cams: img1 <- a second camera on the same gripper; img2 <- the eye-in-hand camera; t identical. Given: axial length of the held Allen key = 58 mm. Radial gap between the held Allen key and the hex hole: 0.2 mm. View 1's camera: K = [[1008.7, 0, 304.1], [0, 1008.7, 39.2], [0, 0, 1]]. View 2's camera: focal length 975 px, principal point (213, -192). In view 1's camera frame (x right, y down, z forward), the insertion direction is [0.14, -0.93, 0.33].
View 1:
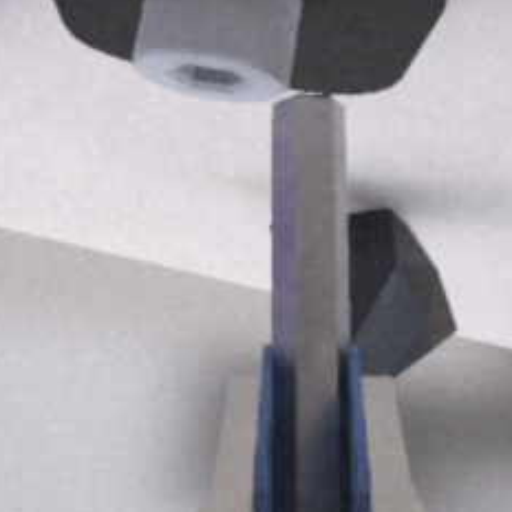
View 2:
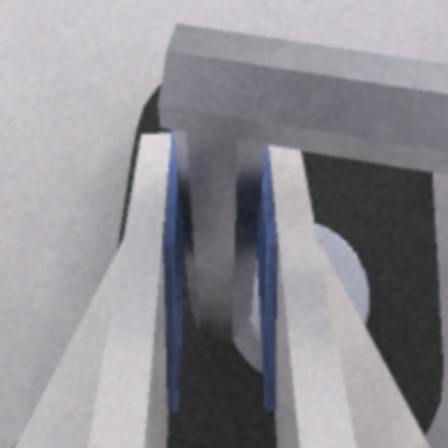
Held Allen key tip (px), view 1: (308, 102)
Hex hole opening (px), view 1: (209, 79)
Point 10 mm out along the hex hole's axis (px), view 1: (191, 182)
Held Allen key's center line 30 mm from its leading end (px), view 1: (311, 453)
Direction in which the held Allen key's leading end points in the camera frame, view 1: [-0.01, -0.95, 0.32]
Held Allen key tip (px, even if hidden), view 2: (220, 309)
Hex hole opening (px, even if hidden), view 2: (304, 289)
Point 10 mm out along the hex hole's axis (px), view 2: (324, 263)
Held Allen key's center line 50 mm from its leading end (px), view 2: (219, 111)
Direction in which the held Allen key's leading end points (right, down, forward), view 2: [0.01, 0.66, 0.75]
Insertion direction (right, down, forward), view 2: [-0.14, 0.64, 0.75]
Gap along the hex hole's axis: 1.7 mm
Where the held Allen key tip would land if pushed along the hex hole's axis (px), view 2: (218, 313)
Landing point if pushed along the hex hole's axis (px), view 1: (311, 84)
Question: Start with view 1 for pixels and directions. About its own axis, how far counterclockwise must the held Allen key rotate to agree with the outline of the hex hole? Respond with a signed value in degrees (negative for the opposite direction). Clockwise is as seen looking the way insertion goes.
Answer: 5
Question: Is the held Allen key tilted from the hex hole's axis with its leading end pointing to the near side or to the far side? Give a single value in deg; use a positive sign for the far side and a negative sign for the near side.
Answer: 0
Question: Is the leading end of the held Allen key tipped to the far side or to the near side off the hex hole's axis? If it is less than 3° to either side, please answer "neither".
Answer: neither
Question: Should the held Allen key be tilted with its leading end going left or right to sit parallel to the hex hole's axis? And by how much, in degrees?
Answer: Right, 8°
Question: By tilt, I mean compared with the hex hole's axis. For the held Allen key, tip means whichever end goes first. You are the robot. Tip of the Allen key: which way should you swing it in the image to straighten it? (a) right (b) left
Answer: a
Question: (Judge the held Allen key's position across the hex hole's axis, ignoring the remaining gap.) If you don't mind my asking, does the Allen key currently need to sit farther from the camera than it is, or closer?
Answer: farther
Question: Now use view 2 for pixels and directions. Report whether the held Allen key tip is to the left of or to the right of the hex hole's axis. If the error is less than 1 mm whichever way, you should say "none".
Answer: Left
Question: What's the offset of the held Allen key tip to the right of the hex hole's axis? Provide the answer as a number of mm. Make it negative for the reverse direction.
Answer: -9.8
